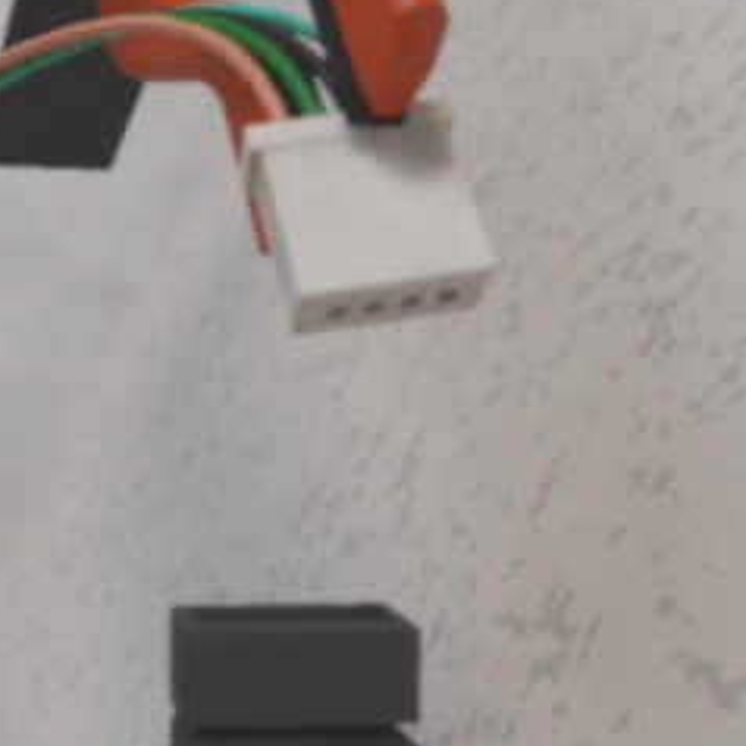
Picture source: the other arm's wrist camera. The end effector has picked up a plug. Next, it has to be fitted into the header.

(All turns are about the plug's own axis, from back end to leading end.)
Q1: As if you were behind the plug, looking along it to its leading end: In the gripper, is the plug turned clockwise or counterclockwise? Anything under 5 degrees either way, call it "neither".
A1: clockwise
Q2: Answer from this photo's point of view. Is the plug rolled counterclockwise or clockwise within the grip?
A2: counterclockwise
